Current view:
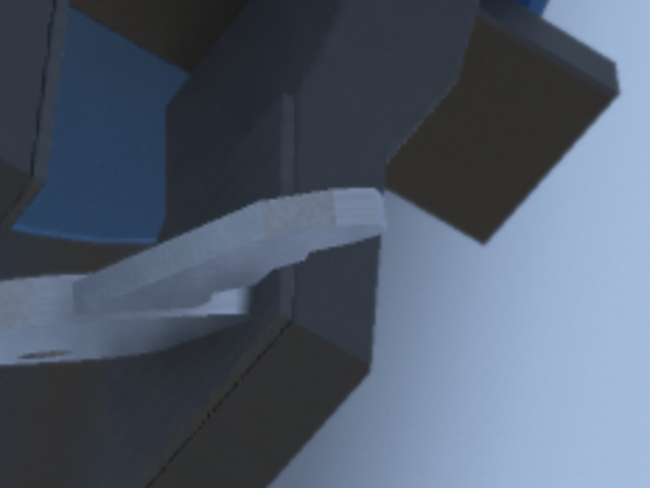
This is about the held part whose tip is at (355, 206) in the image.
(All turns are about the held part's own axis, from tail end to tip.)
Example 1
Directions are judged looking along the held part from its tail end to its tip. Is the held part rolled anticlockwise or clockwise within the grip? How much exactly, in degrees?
30° clockwise
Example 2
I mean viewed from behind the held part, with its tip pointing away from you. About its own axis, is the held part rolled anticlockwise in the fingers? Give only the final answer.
No
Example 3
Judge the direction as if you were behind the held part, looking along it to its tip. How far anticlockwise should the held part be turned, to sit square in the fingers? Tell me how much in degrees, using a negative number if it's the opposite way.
30
